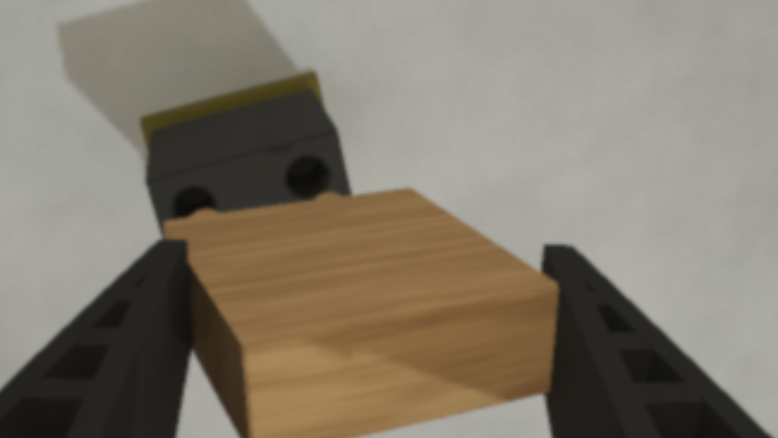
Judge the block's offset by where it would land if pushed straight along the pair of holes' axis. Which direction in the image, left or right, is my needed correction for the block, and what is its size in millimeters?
Left, 1.5 mm
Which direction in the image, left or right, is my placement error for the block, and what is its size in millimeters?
Right, 1.5 mm
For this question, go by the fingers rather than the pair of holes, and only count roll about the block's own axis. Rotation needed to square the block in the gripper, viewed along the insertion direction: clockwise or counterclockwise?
Clockwise
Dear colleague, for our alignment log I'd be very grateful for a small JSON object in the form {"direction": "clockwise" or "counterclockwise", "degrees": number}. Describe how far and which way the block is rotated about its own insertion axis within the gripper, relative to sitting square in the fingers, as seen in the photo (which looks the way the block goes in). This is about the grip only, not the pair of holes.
{"direction": "counterclockwise", "degrees": 2}
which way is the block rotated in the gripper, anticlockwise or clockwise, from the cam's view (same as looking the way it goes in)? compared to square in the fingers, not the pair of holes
anticlockwise
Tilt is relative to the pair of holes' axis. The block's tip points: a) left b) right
a
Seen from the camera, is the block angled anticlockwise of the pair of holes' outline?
No
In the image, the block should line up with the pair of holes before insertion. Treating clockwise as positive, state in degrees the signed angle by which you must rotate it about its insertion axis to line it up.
-11°
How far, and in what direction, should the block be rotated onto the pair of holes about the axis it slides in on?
11 degrees counterclockwise
